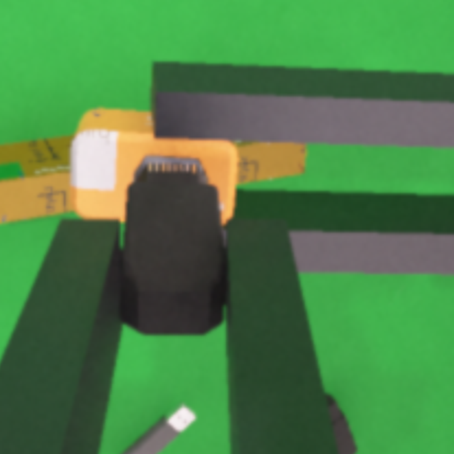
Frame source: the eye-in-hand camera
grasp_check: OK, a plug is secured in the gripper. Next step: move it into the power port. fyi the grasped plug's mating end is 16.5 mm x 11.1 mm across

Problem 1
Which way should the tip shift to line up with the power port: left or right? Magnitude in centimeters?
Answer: 0.02 cm left
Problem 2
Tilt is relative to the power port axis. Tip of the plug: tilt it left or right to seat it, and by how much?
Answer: Right by 3°
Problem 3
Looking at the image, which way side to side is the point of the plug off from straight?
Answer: Left
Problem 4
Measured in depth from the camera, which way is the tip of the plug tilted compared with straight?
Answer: Toward the camera
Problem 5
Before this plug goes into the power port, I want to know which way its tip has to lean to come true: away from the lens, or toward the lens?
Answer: Away from the lens
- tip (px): (171, 184)
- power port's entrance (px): (170, 180)
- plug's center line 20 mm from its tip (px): (172, 229)
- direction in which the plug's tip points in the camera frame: [-0.04, -0.42, 0.91]
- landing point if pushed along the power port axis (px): (171, 180)
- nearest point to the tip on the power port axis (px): (170, 184)
